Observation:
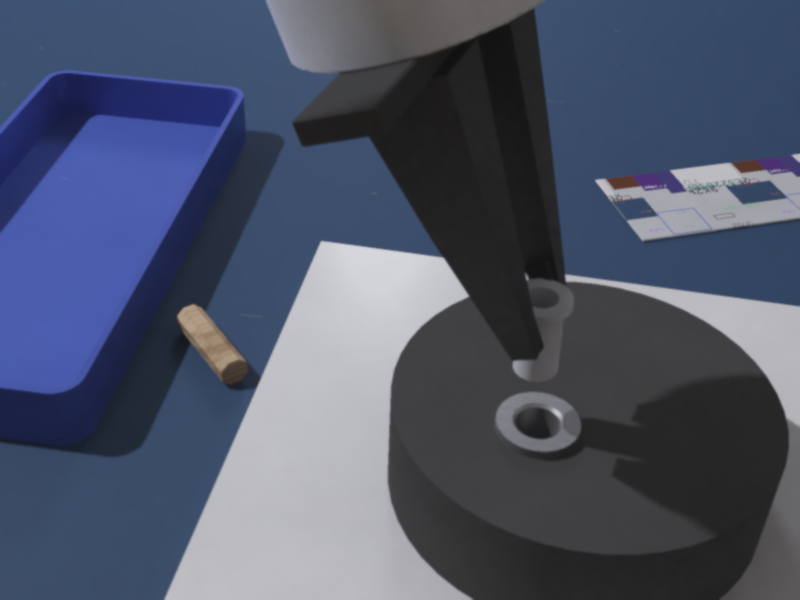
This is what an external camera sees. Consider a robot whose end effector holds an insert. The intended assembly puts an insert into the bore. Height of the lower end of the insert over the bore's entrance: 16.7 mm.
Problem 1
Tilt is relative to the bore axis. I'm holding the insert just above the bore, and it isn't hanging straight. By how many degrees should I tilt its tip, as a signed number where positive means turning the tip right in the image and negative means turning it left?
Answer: -2°

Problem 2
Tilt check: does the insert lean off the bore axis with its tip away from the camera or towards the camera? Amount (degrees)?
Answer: 1° away

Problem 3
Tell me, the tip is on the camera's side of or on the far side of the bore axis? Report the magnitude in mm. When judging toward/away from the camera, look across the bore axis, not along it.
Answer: 2.7 mm to the far side

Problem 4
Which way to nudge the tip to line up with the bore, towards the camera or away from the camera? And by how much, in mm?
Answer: 2.7 mm towards

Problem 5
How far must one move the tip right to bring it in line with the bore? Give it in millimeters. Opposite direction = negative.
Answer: 2.9

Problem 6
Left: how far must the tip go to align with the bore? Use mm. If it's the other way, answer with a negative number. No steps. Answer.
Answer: -2.9

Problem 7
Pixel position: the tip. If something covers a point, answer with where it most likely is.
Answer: (535, 366)

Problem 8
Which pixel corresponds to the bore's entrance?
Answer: (538, 420)

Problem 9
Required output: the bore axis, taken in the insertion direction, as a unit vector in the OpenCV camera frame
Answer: [-0.03, 0.79, 0.61]

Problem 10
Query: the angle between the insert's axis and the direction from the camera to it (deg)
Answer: 49

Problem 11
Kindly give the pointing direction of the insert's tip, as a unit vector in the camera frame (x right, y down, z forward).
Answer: [0.00, 0.79, 0.61]

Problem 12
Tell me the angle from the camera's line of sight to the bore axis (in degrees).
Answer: 47

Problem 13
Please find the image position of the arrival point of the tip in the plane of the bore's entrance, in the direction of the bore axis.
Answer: (528, 412)
